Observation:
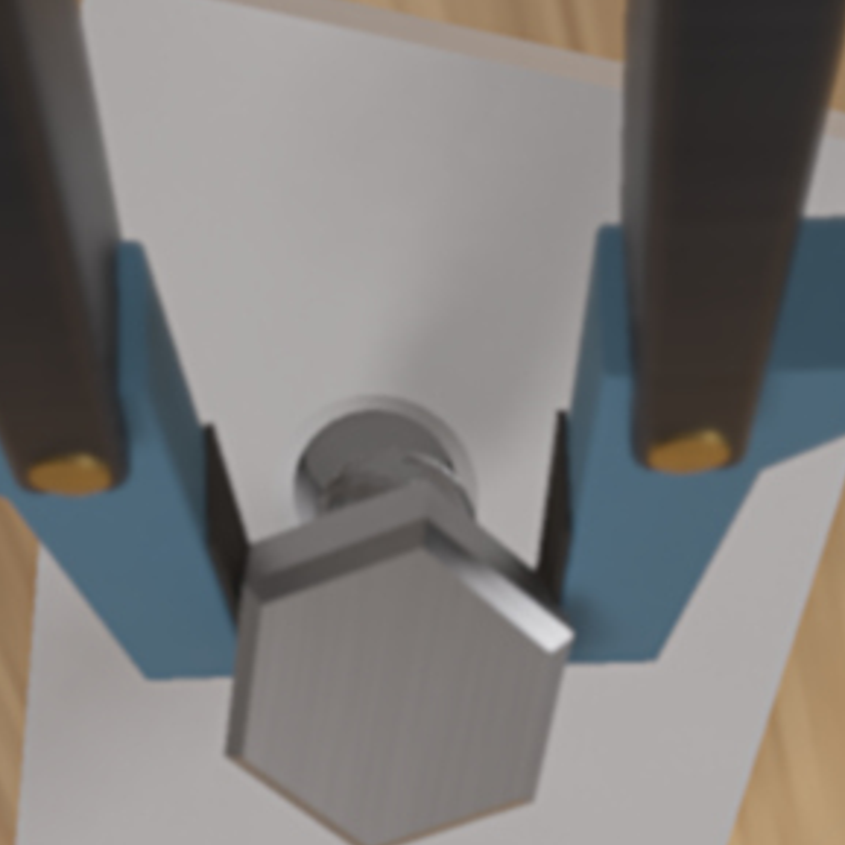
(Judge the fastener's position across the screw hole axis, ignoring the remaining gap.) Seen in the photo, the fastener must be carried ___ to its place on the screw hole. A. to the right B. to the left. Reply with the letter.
B

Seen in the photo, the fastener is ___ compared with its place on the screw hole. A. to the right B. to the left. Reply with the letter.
A
